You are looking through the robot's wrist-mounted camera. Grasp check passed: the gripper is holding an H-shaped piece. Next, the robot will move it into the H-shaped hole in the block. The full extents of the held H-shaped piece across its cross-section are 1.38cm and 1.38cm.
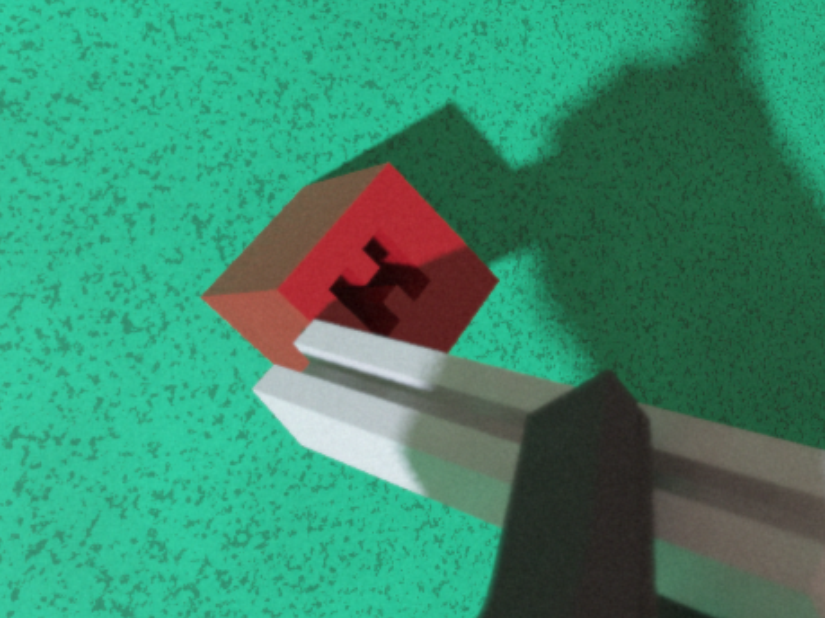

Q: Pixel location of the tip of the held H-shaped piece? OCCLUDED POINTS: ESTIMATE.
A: (305, 381)
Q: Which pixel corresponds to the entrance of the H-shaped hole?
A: (381, 284)
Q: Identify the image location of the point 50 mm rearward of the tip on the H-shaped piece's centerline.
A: (520, 453)
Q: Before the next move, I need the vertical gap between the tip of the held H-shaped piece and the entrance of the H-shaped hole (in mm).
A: 2.8 mm
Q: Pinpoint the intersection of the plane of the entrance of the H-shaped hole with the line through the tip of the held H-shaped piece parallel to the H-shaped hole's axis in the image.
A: (298, 380)
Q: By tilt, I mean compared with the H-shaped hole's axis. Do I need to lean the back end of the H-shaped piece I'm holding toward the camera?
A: Yes.
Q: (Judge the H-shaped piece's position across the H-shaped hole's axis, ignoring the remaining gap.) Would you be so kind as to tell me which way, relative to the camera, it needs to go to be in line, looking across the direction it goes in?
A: Away from the camera
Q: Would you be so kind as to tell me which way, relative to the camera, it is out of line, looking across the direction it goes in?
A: Toward the camera
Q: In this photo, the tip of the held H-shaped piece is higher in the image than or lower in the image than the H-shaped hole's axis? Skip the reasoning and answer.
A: Lower
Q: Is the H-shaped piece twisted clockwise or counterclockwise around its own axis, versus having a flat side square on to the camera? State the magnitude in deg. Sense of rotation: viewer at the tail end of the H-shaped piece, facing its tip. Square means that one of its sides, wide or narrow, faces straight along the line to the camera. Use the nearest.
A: Clockwise, 24°
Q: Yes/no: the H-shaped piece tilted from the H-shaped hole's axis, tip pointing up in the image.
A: Yes
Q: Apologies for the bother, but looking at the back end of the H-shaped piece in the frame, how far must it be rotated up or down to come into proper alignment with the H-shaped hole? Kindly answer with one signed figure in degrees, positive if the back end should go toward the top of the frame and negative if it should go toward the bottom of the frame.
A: +9°
